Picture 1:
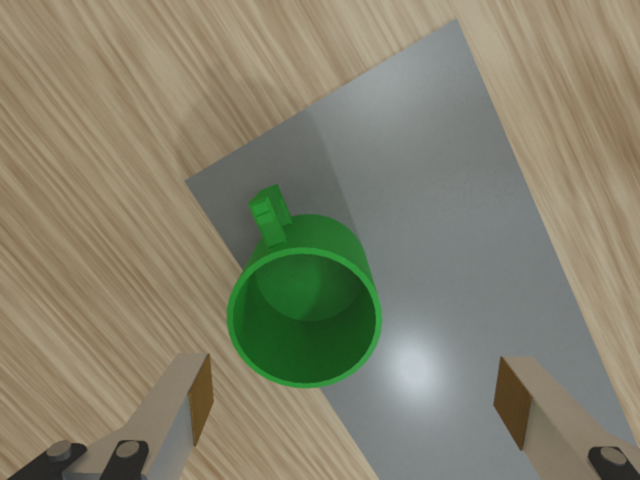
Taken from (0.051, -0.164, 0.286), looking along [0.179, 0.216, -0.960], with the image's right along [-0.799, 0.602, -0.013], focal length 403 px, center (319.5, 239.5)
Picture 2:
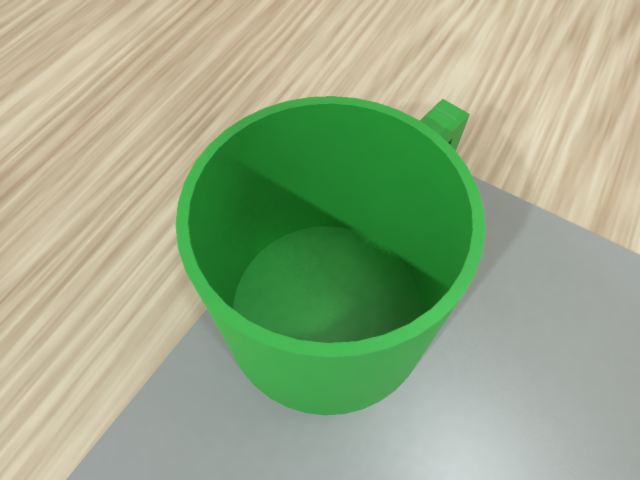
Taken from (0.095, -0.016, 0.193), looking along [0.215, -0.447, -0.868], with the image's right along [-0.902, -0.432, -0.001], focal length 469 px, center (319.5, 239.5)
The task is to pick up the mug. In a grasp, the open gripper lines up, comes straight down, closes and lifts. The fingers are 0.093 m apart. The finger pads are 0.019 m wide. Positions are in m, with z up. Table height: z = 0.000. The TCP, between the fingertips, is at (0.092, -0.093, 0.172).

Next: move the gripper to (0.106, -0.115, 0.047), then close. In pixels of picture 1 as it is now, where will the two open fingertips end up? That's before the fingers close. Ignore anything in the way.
(226, 242) and (376, 244)

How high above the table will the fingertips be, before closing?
0.047 m

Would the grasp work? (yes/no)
yes
